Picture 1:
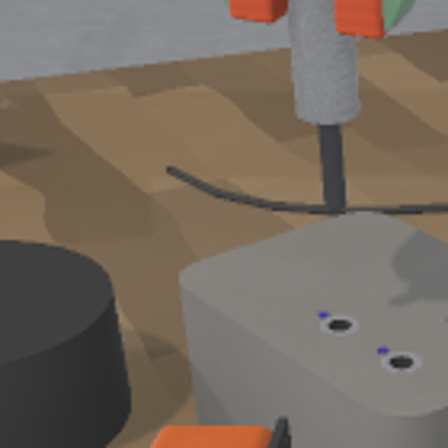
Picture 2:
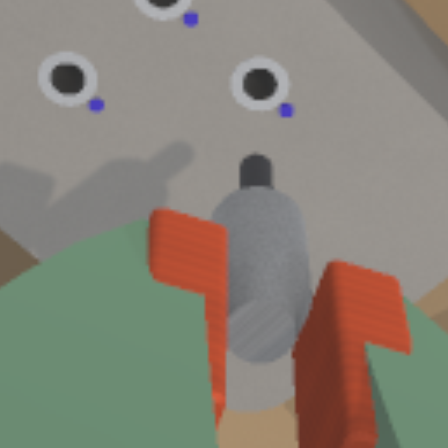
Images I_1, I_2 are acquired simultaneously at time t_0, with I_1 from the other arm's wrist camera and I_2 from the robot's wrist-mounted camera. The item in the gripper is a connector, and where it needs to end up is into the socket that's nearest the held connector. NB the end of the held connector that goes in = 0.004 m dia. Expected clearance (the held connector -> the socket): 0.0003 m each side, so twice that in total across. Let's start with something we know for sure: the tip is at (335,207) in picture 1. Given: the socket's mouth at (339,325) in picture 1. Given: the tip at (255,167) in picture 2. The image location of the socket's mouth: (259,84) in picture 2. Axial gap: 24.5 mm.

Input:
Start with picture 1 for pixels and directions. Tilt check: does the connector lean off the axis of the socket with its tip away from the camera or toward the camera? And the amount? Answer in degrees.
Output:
4.0° away
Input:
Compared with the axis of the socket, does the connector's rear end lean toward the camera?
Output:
yes
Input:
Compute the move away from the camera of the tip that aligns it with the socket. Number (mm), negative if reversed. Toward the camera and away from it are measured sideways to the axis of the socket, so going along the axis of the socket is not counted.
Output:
0
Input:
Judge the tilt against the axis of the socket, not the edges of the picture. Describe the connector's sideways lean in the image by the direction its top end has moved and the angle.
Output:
Left, 2.3°
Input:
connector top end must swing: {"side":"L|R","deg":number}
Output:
{"side":"R","deg":2.3}
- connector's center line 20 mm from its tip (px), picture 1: (327,99)
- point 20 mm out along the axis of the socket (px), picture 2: (256,150)
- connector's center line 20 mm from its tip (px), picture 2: (257,238)
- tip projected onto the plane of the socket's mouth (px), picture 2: (259,84)
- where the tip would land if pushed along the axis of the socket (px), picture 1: (339,325)
